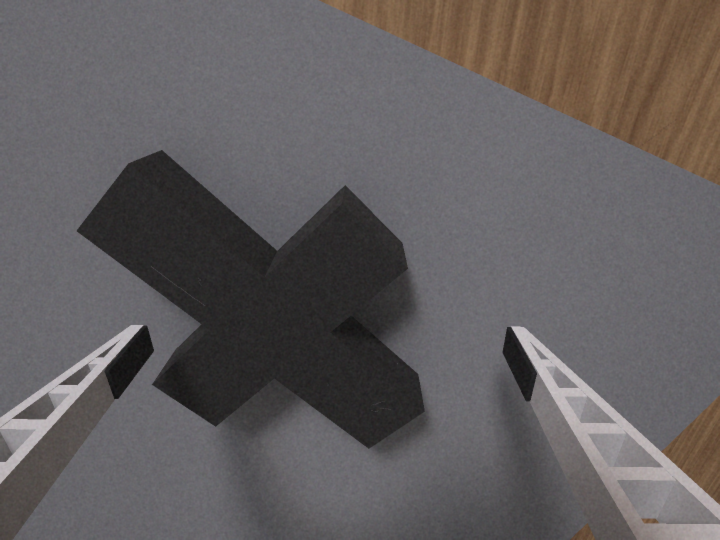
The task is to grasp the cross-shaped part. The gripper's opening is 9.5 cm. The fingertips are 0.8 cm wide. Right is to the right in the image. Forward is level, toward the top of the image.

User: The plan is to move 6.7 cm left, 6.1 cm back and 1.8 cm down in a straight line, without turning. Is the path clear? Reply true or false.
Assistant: false
